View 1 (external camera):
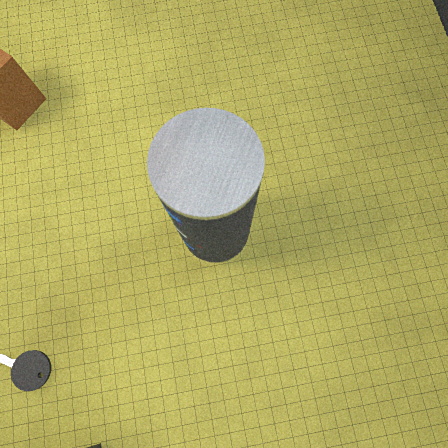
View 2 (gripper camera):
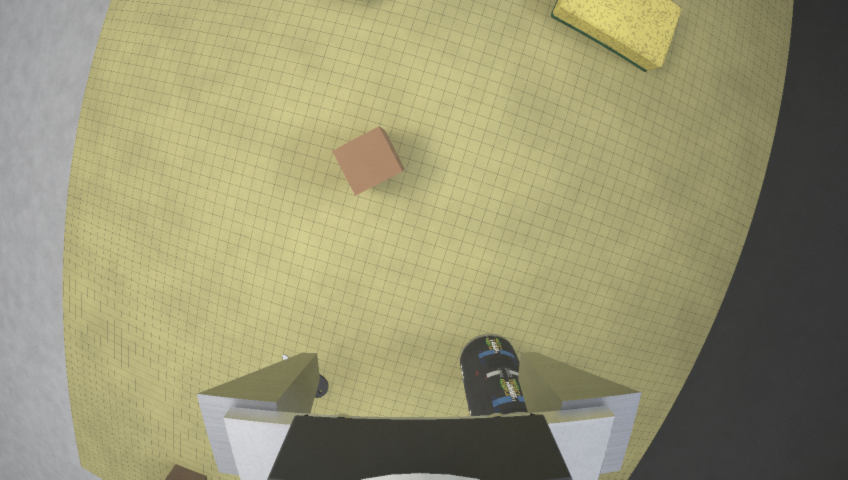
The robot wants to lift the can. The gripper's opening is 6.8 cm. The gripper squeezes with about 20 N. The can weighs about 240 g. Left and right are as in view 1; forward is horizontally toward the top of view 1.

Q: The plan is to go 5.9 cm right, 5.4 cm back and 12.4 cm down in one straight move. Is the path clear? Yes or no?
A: Yes
